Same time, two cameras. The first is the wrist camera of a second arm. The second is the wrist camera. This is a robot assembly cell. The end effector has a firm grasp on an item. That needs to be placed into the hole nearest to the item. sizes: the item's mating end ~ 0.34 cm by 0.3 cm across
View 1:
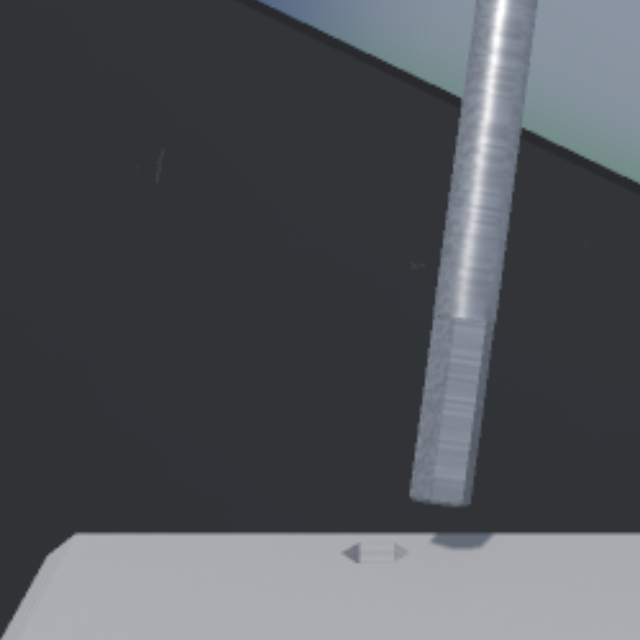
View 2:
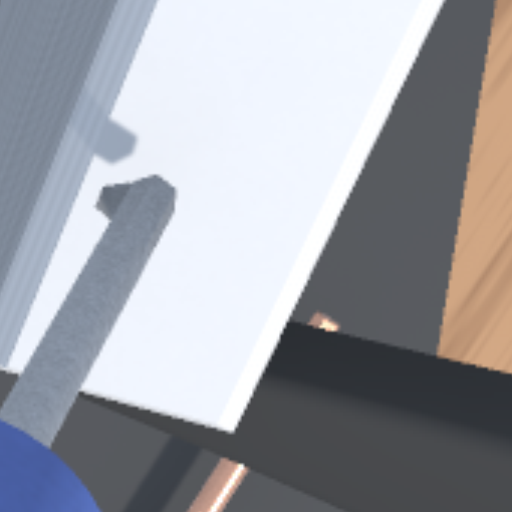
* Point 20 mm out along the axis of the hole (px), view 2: [122, 390]

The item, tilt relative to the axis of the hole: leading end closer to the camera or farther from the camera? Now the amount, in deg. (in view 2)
Farther, 13.0°

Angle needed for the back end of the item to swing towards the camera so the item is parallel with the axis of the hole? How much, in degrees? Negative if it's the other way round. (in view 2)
-13.0
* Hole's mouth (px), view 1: [375, 552]
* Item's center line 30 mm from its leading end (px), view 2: [43, 395]

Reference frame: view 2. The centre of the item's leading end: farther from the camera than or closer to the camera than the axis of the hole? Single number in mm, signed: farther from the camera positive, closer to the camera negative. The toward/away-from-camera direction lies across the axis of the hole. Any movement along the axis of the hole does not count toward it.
-3

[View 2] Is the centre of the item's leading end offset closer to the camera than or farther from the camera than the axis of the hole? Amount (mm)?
Closer, 3 mm
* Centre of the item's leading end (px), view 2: [154, 195]
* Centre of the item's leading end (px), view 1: [439, 503]
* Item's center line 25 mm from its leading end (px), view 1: [500, 51]
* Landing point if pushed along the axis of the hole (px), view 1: [439, 560]
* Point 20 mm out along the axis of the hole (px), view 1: [372, 194]

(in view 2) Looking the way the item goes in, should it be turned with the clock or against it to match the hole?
With it

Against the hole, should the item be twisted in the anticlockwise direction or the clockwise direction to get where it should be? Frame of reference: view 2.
clockwise
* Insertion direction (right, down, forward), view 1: [0.00, 0.99, 0.15]
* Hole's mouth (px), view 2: [121, 202]
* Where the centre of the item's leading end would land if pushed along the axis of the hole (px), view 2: [153, 168]

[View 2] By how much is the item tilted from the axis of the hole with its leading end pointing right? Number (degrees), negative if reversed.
13.0

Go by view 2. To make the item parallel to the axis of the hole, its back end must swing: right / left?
Right
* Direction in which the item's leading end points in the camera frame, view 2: [0.34, -0.33, 0.88]
